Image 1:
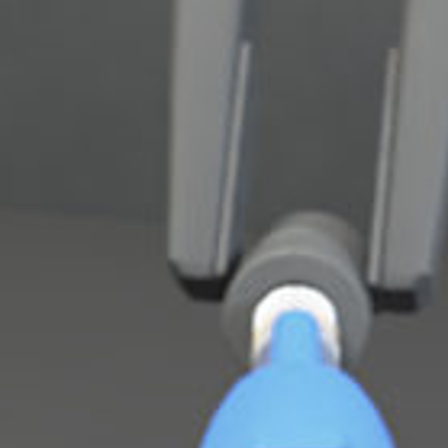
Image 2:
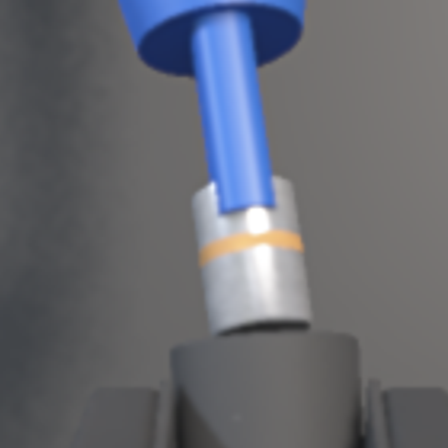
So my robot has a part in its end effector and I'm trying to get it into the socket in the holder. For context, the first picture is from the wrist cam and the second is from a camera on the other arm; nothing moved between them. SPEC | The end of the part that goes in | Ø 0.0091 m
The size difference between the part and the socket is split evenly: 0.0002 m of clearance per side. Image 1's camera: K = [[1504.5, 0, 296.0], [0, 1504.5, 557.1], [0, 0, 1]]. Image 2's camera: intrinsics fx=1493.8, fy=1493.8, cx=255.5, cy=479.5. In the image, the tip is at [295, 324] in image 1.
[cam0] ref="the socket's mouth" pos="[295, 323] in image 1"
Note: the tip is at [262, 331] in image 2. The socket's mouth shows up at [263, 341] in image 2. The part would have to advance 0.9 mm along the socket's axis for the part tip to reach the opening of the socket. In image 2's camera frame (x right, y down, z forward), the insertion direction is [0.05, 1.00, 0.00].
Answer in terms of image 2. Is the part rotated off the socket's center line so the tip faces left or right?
Right
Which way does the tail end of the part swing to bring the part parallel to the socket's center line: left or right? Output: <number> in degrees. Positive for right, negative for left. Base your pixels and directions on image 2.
5
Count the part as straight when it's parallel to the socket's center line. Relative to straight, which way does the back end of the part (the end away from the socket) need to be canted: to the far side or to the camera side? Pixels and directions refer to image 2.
Camera side
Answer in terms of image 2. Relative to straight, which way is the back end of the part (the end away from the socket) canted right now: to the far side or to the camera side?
Far side
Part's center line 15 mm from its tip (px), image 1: [296, 380]
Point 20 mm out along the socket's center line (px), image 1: [279, 372]
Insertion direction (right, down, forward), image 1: [0.08, -0.39, 0.92]
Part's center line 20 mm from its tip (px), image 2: [231, 116]
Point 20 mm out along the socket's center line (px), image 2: [251, 114]
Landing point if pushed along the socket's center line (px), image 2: [262, 341]
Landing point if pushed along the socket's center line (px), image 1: [296, 322]
